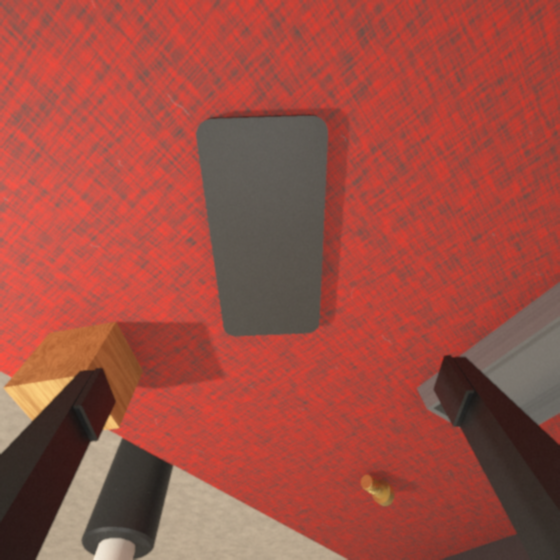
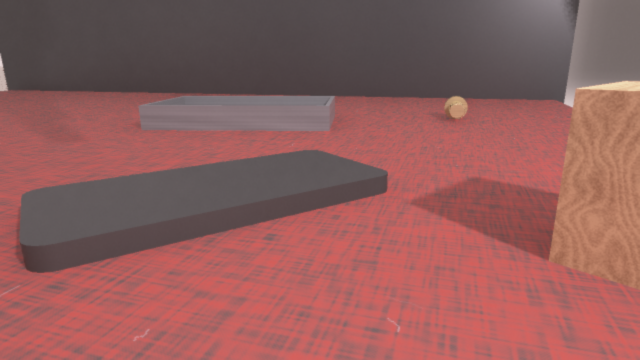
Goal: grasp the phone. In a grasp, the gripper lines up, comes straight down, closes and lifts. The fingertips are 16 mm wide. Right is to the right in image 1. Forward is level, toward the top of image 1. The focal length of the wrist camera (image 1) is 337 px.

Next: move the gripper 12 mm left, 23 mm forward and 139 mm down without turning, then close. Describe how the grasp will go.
It's held firmly, and lifts cleanly.

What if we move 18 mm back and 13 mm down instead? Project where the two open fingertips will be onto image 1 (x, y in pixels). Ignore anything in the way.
(136, 389) and (411, 379)
